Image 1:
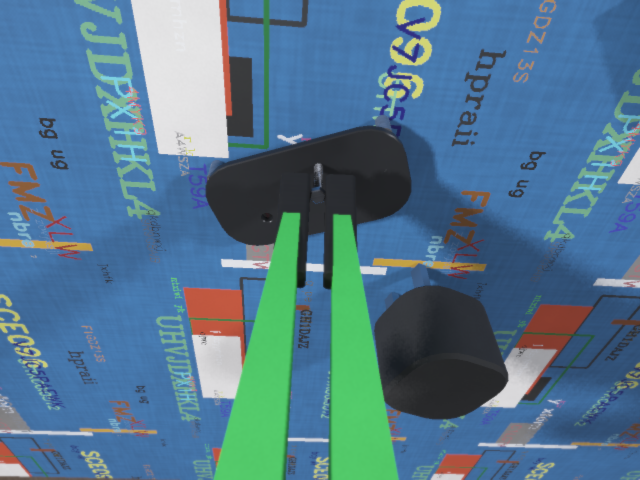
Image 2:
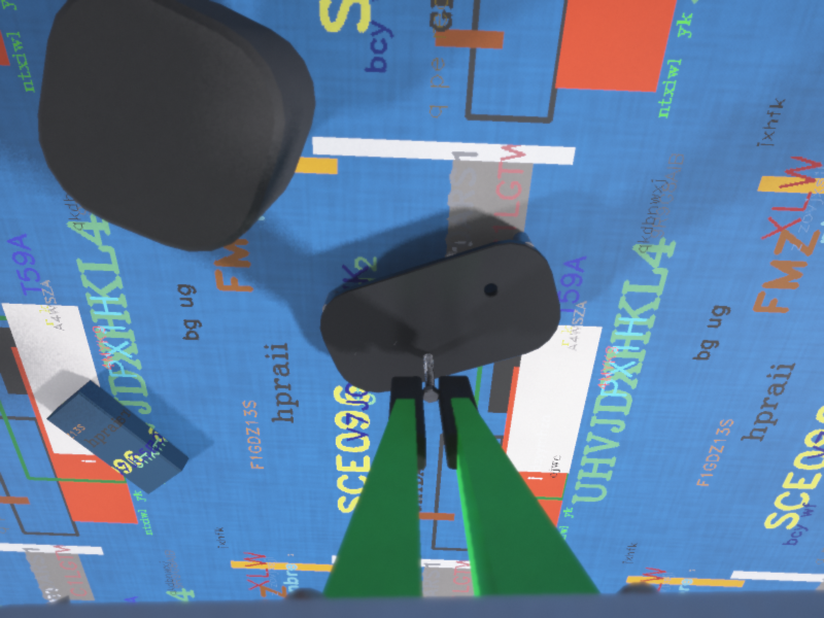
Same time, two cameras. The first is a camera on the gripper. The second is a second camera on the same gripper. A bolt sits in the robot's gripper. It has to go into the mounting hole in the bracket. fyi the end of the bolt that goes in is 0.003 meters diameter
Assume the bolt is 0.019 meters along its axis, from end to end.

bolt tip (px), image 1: (318, 166)
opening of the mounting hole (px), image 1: (267, 217)
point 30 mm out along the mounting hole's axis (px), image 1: (260, 275)
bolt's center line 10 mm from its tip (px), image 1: (318, 181)
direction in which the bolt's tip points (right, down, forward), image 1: [0.02, -0.61, 0.79]
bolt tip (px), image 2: (428, 356)
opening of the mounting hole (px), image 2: (490, 290)
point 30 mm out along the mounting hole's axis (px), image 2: (505, 340)
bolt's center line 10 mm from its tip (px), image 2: (429, 376)
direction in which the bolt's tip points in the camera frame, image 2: [-0.01, -0.51, 0.86]
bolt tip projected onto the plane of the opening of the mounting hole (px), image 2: (428, 356)
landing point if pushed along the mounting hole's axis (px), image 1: (318, 166)
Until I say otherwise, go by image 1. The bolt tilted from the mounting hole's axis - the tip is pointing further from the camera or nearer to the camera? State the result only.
further
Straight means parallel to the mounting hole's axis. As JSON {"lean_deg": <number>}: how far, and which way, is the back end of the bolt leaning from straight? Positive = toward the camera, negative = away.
{"lean_deg": 4}
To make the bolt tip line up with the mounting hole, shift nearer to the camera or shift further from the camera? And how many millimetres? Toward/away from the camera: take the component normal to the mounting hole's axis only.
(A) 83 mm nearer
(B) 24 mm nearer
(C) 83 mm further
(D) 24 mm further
D
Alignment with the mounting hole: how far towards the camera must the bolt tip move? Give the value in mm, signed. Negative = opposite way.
-24
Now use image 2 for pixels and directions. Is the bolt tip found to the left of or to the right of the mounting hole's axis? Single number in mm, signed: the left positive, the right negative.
22
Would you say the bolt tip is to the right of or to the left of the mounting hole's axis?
left
